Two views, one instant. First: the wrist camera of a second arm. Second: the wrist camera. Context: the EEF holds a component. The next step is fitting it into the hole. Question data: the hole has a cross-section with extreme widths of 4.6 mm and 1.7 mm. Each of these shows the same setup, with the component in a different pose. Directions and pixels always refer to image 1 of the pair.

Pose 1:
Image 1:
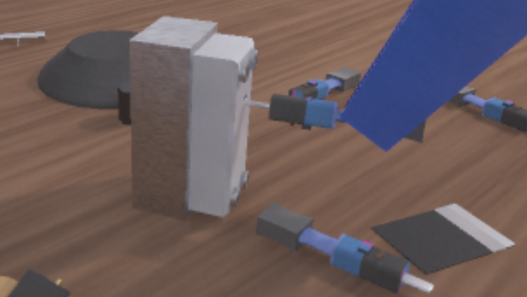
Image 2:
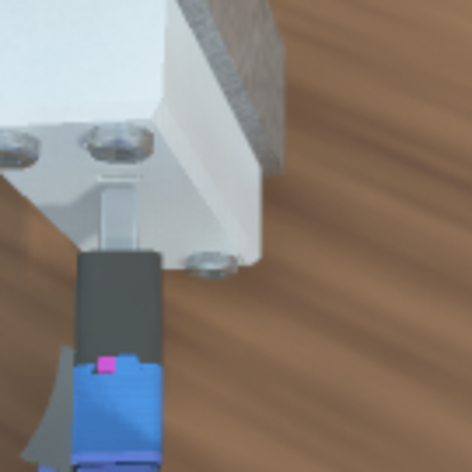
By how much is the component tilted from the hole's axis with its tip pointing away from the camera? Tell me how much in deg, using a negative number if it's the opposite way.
-3

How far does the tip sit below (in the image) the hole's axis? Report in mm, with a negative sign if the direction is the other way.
1.6

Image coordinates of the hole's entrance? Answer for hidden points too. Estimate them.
(245, 97)

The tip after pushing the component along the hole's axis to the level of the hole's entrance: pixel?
(244, 102)

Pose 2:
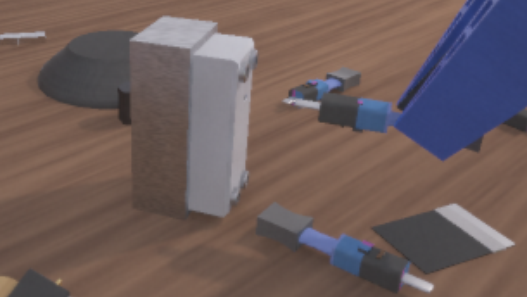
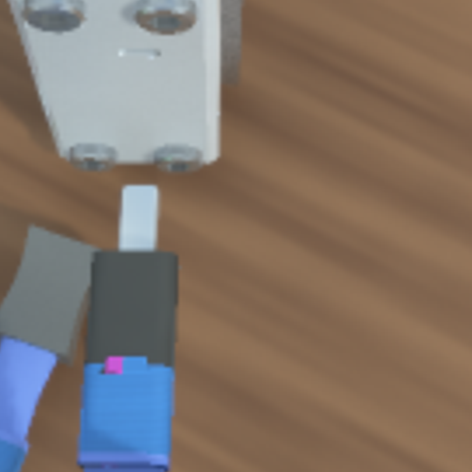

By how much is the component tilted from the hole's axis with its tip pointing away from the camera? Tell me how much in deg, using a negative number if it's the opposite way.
0

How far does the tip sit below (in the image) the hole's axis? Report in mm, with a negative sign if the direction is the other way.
-1.1

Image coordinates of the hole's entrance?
(245, 97)

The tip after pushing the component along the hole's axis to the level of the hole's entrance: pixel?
(246, 94)
